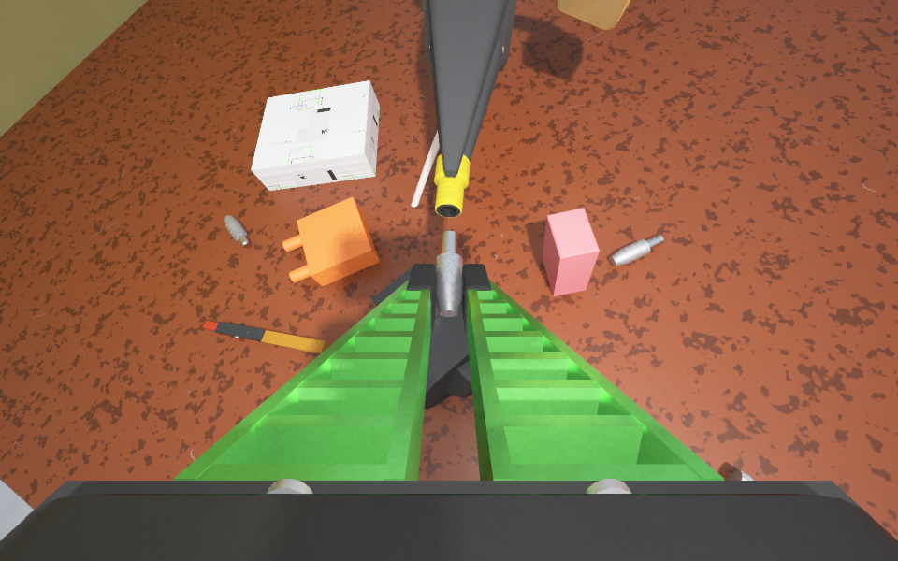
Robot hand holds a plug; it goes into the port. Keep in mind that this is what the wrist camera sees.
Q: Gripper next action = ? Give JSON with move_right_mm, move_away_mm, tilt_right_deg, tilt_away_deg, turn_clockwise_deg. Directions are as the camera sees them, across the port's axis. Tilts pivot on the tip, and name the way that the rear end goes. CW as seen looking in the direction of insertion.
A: {"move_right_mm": -1.3, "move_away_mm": 3.1, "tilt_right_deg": -4, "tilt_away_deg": 4, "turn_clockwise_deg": 0}
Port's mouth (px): (448, 210)
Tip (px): (449, 232)
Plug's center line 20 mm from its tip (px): (449, 282)
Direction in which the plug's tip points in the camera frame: [0.01, -0.89, 0.45]
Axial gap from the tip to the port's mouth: 11 mm
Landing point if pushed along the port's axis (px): (452, 206)
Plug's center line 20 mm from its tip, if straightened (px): (444, 283)
